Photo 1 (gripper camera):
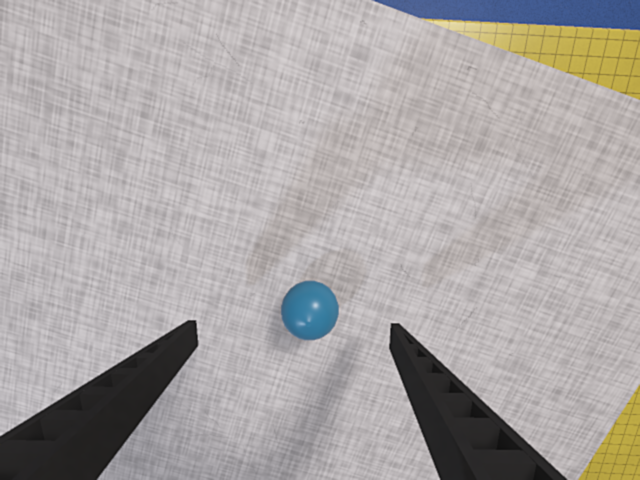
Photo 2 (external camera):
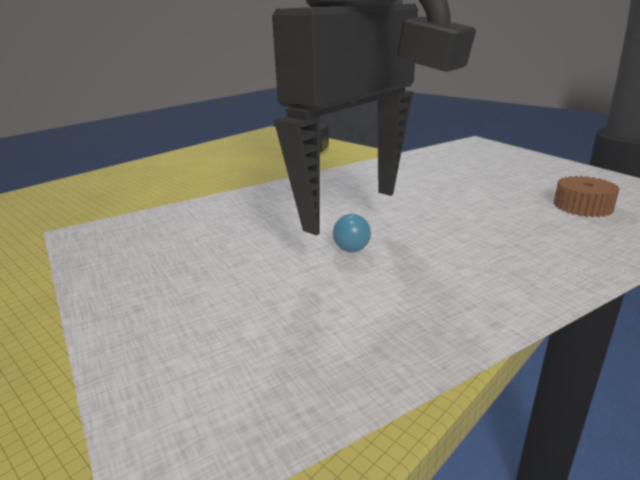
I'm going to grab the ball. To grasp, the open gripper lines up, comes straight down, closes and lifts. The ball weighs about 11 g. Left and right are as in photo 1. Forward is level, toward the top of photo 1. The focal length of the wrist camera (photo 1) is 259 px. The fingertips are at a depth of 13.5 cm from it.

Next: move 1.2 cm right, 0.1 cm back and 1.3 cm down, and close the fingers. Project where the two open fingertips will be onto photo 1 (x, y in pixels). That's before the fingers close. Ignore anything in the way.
(228, 322) and (404, 325)

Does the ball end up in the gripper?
Yes.

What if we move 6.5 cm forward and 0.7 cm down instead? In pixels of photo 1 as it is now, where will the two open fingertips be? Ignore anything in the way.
(193, 206) and (392, 208)

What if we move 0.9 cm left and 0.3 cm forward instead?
(180, 328) and (373, 331)

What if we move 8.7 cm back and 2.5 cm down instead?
(226, 430) and (374, 433)

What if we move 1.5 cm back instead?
(199, 357) and (388, 361)
